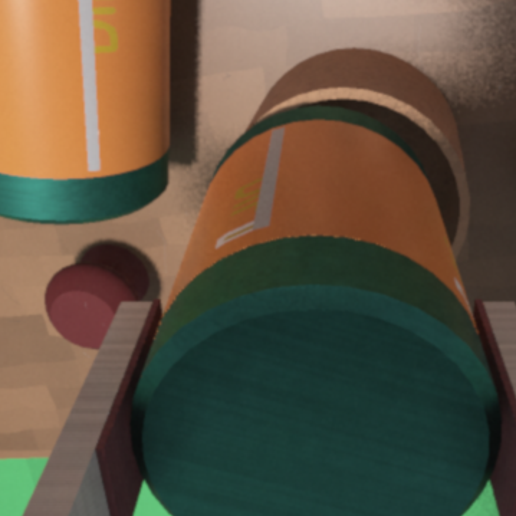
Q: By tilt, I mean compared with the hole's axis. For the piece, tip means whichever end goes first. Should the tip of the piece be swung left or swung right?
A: It should be swung right.
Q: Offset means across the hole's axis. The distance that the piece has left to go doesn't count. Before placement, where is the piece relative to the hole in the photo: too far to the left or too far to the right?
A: It's too far to the left.
